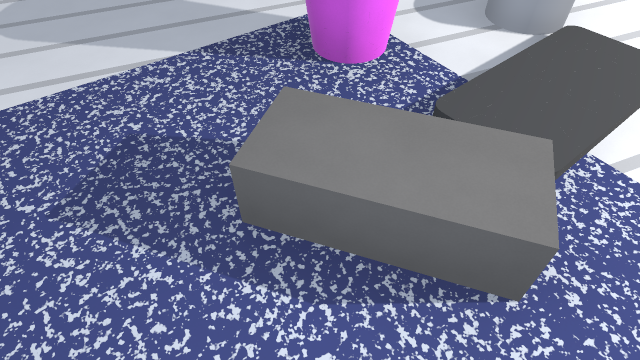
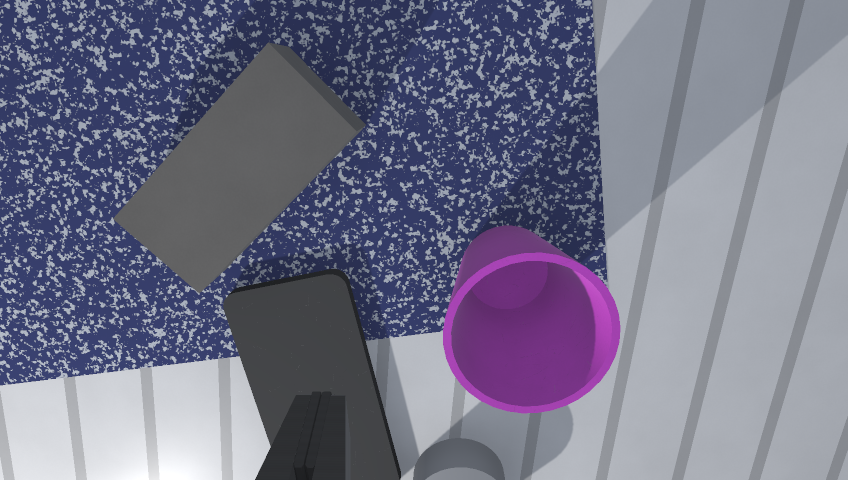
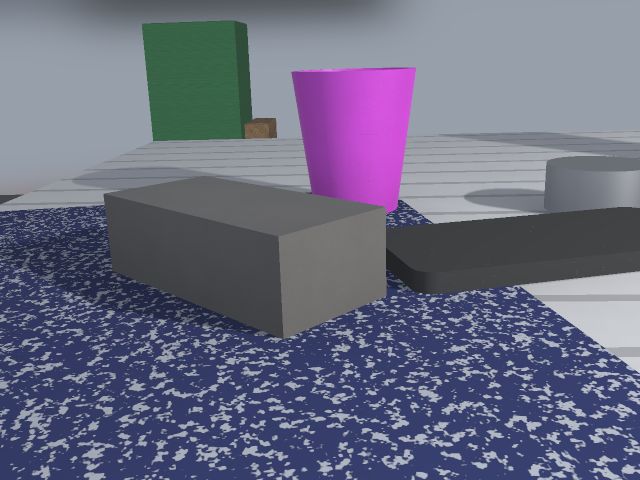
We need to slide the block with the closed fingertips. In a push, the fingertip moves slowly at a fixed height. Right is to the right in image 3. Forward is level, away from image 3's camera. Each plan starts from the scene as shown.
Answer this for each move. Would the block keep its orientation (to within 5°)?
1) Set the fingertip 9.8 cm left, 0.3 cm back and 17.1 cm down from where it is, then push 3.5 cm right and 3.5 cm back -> Yes.
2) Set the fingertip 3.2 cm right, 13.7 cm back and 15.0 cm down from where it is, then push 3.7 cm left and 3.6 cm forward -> Yes.
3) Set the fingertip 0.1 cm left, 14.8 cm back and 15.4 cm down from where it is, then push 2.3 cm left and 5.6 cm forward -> Yes.
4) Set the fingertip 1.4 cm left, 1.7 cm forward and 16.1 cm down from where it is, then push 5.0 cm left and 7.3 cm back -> No.
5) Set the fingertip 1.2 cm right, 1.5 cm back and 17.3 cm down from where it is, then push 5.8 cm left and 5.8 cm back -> No.
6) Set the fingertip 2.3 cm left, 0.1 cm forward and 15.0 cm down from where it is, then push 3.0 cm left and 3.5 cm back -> No.
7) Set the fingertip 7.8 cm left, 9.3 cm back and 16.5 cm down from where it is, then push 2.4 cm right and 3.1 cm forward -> No.
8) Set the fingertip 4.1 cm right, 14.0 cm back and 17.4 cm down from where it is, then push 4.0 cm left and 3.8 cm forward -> Yes.
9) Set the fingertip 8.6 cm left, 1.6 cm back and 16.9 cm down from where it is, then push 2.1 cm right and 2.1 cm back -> Yes.
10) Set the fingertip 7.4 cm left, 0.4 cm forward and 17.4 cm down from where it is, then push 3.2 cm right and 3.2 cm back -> No.
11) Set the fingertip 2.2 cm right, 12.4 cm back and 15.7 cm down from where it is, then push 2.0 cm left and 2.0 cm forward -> Yes.
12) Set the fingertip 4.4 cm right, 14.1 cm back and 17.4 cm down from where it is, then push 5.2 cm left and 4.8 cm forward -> Yes.
